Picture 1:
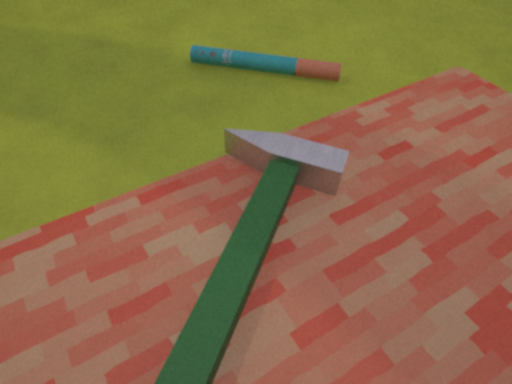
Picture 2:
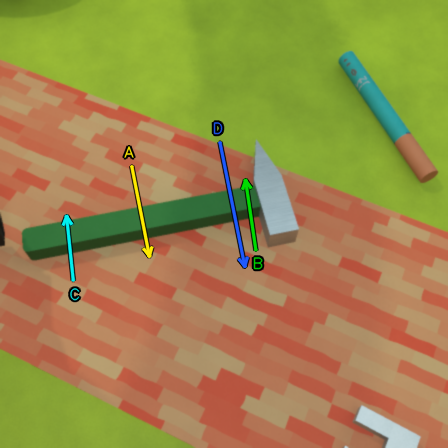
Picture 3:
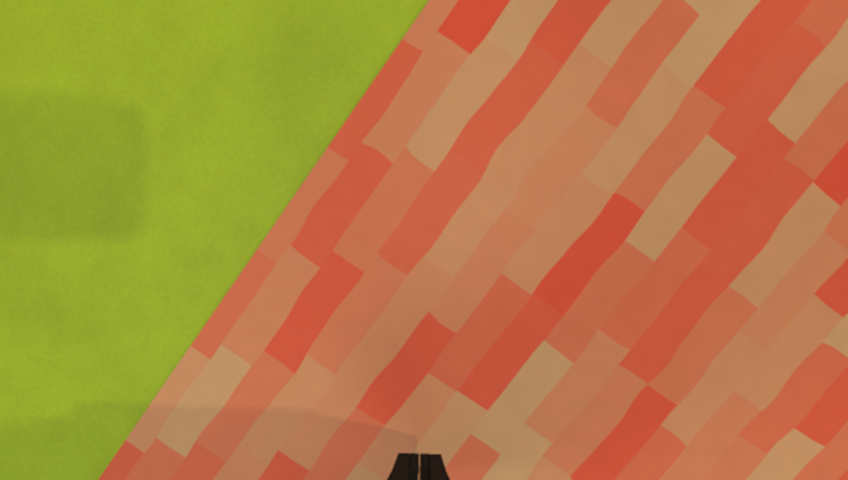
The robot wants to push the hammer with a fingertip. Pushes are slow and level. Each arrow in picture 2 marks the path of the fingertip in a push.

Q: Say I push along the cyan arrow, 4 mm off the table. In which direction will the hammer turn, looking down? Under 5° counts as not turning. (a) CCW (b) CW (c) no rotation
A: b
